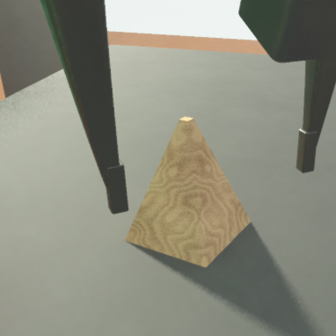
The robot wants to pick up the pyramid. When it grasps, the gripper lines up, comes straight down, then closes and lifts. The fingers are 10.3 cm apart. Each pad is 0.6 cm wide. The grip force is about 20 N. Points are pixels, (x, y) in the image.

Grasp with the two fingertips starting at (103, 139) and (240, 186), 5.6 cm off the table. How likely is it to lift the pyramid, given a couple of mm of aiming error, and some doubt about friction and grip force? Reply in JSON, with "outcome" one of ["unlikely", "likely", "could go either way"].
{"outcome": "unlikely"}
